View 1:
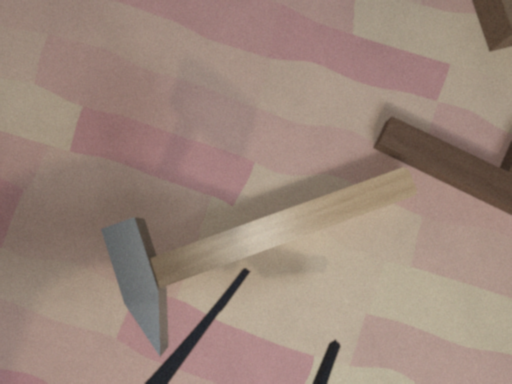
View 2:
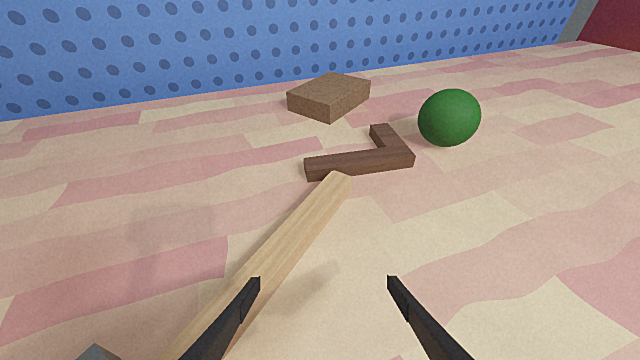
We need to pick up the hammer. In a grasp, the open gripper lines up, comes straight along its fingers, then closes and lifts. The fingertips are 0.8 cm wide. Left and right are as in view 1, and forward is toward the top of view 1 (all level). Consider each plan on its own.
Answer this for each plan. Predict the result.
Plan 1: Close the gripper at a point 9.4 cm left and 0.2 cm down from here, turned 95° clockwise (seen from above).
The fingers miss it, and close on air.
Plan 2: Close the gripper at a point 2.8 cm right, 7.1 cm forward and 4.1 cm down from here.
It swings in the fingers, since they grip too far from its center of mass.
